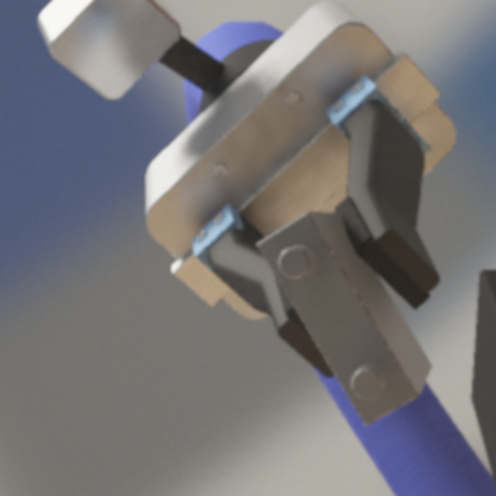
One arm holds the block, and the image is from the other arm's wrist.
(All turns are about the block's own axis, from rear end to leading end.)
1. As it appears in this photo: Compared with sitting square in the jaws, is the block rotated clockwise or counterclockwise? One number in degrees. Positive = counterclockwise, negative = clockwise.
-11
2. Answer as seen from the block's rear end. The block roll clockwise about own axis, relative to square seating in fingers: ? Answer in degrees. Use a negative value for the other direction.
-11
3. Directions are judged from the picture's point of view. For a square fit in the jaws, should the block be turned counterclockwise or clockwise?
counterclockwise
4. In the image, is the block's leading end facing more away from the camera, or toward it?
toward
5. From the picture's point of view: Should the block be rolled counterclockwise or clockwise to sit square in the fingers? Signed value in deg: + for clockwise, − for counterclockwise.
-11
